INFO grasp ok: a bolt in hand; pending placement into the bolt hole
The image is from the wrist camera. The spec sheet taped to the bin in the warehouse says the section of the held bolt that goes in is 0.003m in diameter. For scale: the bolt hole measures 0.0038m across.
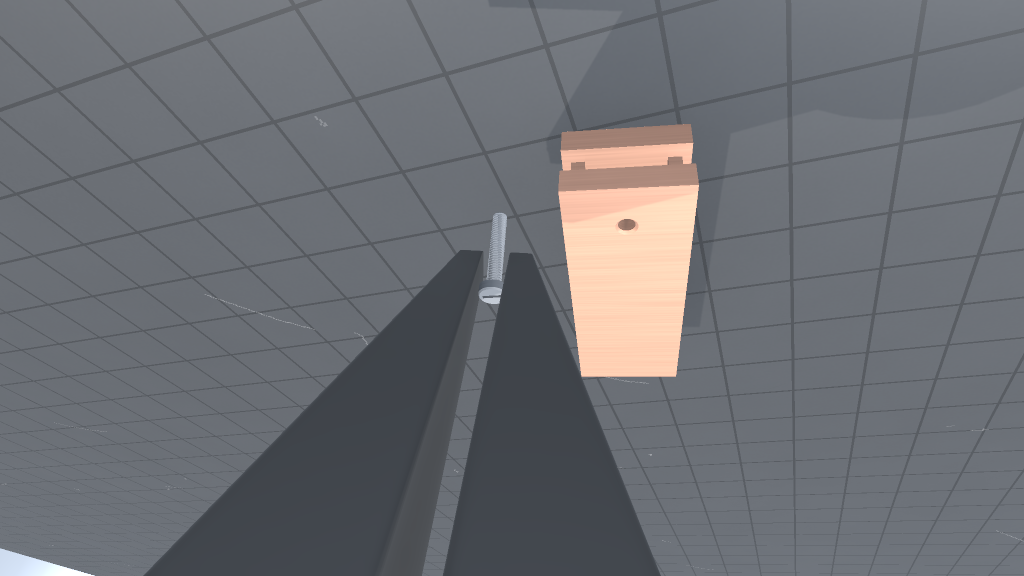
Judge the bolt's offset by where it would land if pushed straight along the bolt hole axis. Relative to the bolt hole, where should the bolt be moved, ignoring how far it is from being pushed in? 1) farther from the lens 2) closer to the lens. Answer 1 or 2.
1

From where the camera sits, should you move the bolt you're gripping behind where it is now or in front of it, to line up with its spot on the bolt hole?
Behind

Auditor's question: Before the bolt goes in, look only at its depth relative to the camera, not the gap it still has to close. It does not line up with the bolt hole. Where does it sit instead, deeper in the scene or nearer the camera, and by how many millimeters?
Nearer the camera, 5.4 mm

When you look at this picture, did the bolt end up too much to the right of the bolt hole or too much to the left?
left

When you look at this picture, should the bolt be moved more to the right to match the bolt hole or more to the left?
right

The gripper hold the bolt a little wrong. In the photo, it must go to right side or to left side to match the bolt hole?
Right side

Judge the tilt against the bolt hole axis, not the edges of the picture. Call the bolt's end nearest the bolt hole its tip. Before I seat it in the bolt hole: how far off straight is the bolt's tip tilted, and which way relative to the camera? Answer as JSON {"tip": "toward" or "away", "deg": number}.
{"tip": "toward", "deg": 3}

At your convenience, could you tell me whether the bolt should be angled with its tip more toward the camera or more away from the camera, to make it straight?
Away

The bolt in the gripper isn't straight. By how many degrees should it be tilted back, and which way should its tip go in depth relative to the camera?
3°, tip away from the camera
